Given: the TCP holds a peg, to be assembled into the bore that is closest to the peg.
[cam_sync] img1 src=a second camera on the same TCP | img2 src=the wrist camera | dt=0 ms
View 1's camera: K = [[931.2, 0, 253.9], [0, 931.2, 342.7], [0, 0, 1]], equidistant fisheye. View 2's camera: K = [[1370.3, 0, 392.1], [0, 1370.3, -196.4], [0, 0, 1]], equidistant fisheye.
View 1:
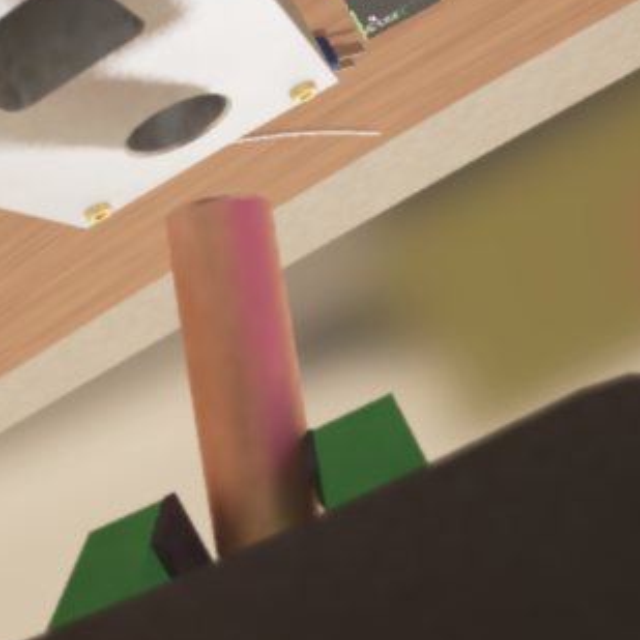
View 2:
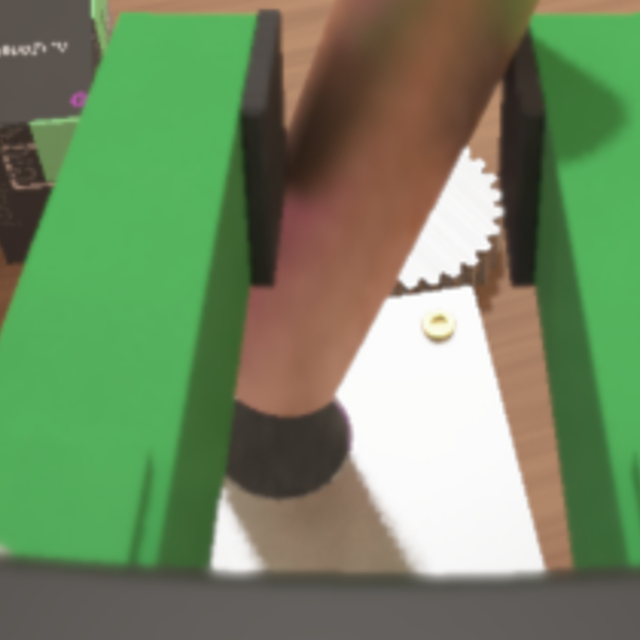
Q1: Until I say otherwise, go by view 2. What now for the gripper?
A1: Tilt the peg's back end 16.7° left, pivoting on its tip. Move the peg 1.0 mm left and 3.6 mm toward the camera. Then slide it straight in.
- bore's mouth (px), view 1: x=178, y=126
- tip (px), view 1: x=217, y=206
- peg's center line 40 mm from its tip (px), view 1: x=258, y=469
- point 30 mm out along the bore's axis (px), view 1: x=263, y=301
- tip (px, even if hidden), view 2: x=277, y=360
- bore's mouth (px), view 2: x=281, y=436
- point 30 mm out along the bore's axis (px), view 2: x=261, y=311
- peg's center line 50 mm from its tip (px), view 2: x=396, y=89
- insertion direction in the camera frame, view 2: [0.01, 0.80, 0.59]
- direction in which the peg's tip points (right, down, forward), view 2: [-0.28, 0.79, 0.55]
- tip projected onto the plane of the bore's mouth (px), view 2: x=285, y=411
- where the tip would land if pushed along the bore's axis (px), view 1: x=182, y=134
